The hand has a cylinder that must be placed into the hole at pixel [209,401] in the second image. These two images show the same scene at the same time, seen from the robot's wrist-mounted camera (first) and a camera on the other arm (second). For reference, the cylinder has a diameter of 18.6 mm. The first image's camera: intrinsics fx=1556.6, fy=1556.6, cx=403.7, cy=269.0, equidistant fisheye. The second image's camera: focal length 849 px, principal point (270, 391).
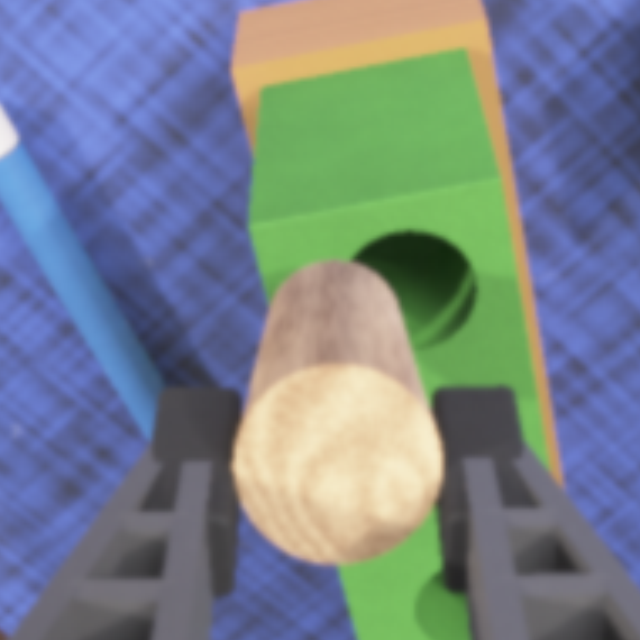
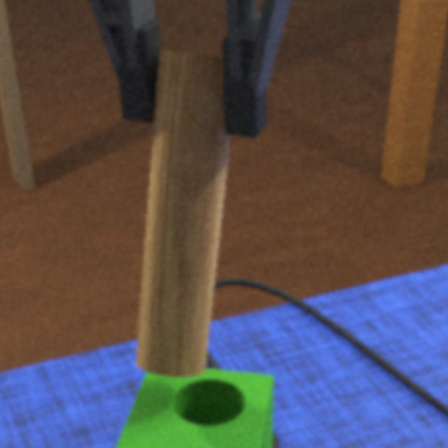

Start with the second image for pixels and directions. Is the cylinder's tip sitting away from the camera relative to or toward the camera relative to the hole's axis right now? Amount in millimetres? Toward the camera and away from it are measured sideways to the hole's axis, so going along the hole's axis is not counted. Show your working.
The second image: leading end at (170, 365), hole at (209, 401)
The first image: leading end at (334, 326), hole at (408, 291)
Let g be the gap along the axis, d the offset away from the second image's camera, and s the offset to the right in the second image
s ≈ -10.0 mm
In the second image it looks 10.0 mm out along the axis: 0.77 g + 0.64 d + 0.02 s = 10.0
In the first image it looks 3.5 mm out along the axis: 0.48 g - 0.84 d - 0.27 s = 3.5
Solving: g = 9.5 mm, d = 4.5 mm
Answer: 4.5 mm away

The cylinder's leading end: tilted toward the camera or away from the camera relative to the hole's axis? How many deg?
19° toward

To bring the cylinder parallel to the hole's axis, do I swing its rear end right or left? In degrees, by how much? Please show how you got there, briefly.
Leading end at (170, 365)
50 mm back along its center line: (188, 176)
If it were straight, that would be at (159, 193)
The difference has a component of 28.9 px right
At about 4.17 px/mm, that's 28.9 / 4.17 = 6.9 mm
Its rear end leans asin(6.9 / 50) = 8° that way, so its leading end points left
Answer: 8° left

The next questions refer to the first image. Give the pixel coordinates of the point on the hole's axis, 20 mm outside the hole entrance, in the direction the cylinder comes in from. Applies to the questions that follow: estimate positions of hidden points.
(417, 362)

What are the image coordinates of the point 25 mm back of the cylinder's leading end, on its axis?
(335, 358)

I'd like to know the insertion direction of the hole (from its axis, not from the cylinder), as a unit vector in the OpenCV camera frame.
[-0.05, -0.46, 0.89]

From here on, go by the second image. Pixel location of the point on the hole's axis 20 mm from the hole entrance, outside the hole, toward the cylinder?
(207, 342)

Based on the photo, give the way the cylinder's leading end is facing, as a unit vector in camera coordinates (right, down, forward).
[-0.13, 0.94, 0.33]

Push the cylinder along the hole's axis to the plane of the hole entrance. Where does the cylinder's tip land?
(172, 393)

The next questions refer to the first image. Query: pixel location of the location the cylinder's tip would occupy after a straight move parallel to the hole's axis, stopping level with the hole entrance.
(333, 293)

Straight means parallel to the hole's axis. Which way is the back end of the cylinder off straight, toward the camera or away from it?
Toward the camera, by 20°.

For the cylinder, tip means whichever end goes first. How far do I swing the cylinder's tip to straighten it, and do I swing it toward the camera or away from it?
20°, toward the camera
